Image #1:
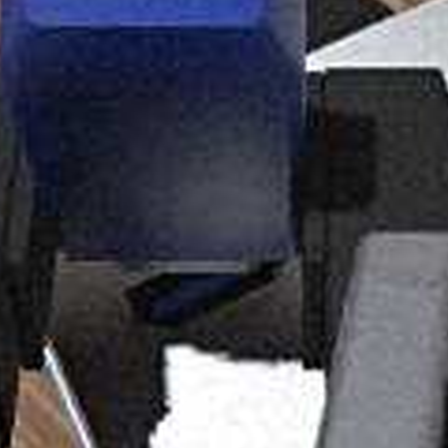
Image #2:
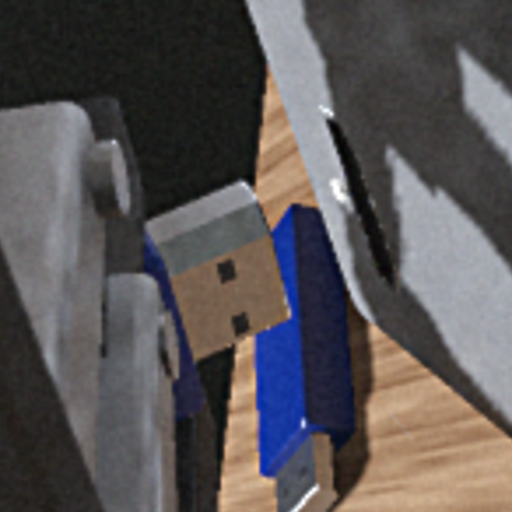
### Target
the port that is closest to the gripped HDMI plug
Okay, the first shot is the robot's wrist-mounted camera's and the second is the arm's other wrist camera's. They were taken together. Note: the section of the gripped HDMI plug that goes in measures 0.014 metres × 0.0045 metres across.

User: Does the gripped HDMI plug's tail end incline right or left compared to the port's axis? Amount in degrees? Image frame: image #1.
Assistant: 0°
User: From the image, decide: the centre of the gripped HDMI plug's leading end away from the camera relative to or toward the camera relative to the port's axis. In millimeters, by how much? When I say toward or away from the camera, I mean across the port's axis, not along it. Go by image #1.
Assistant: 0 mm
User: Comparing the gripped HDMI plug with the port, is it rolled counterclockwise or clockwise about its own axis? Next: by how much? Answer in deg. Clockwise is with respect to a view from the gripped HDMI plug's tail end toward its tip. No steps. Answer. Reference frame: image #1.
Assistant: Clockwise, 26°
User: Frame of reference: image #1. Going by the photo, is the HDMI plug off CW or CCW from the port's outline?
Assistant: It's off 26° CW.
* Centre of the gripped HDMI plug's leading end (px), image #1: (187, 247)
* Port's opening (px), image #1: (212, 279)
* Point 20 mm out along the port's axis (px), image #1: (203, 202)
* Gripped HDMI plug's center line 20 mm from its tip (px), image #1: (173, 161)
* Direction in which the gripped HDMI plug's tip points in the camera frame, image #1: [0.00, 0.45, 0.89]
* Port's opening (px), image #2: (363, 203)
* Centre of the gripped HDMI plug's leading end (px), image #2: (271, 258)
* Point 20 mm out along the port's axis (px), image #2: (134, 303)
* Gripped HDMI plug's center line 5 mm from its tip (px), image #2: (214, 283)
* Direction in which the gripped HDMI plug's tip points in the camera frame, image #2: [0.91, -0.38, 0.16]
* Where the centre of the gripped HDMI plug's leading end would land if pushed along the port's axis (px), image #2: (364, 217)
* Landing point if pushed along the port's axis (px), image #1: (191, 277)
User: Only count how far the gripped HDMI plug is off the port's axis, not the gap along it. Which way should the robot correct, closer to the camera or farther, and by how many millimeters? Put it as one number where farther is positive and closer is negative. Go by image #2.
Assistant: -1 mm
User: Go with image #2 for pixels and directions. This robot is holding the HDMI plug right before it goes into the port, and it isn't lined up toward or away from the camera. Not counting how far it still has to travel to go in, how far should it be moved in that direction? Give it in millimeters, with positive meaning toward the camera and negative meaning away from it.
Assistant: +1 mm
